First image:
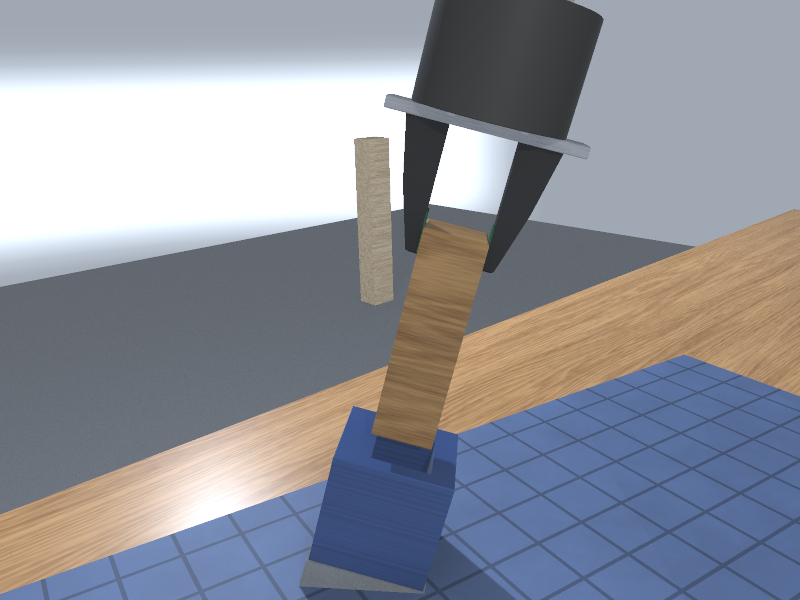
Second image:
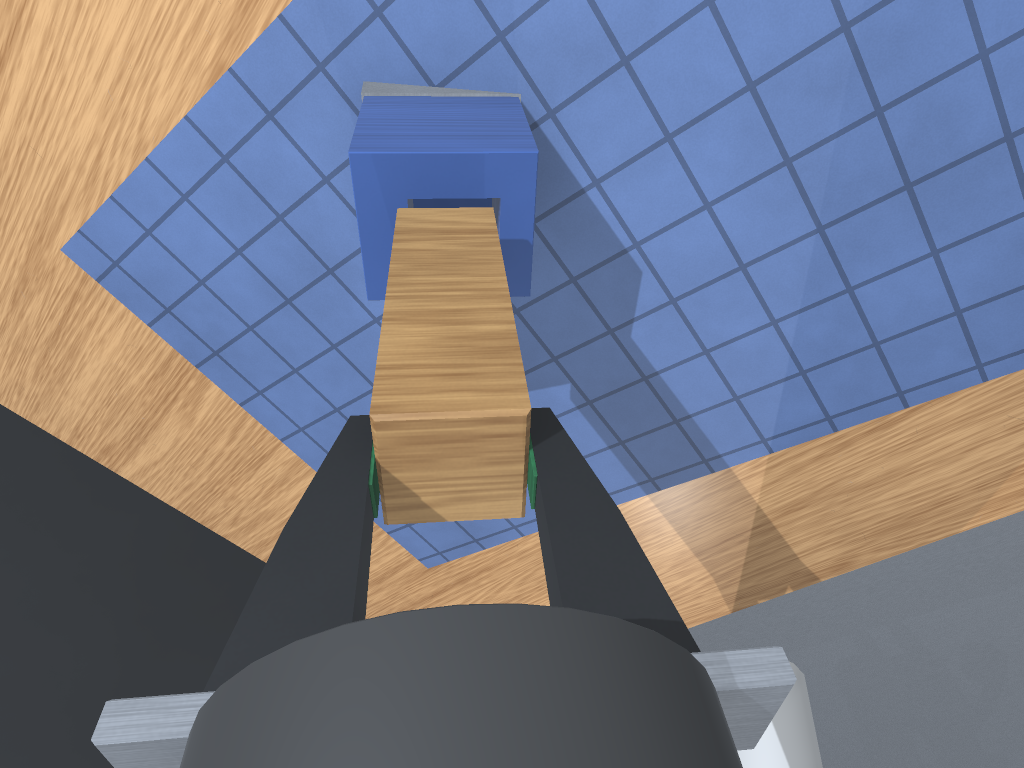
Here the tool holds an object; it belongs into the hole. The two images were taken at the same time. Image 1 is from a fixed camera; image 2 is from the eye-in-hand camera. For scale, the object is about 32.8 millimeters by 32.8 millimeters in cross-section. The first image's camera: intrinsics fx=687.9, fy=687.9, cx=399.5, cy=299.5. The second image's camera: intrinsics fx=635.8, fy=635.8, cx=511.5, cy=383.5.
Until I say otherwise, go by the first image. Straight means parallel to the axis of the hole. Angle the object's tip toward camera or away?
away
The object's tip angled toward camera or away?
toward
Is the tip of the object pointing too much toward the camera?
Yes
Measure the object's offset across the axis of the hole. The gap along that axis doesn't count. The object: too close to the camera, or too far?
Too far
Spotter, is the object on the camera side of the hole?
No
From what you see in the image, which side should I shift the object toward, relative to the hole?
The right
